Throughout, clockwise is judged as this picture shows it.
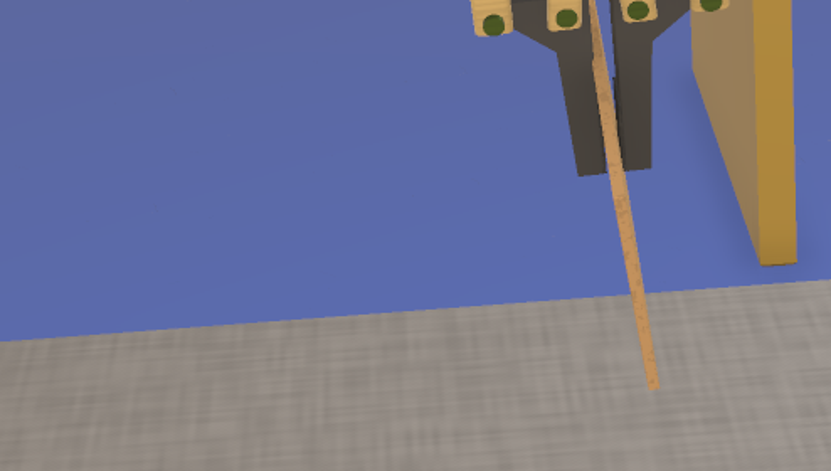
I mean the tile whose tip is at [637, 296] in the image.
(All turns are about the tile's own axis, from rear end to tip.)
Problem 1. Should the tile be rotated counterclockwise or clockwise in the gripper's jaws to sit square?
clockwise
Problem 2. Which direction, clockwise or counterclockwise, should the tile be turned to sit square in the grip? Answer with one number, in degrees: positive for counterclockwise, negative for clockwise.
-4
